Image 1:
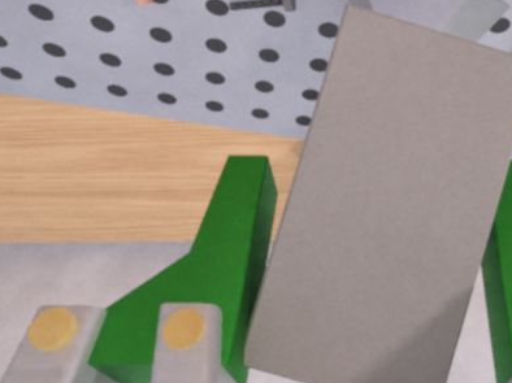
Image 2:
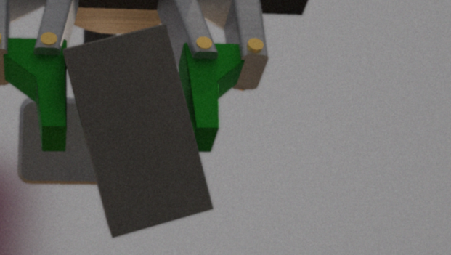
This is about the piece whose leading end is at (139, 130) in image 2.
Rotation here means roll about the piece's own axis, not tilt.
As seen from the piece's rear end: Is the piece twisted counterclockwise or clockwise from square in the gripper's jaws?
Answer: clockwise
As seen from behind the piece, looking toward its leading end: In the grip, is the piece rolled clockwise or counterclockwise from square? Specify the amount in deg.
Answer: clockwise, 16°
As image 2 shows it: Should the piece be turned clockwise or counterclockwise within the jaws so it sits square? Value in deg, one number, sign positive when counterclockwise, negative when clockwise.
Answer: -16
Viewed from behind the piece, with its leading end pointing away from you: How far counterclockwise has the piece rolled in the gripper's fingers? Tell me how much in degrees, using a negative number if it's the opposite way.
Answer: -16
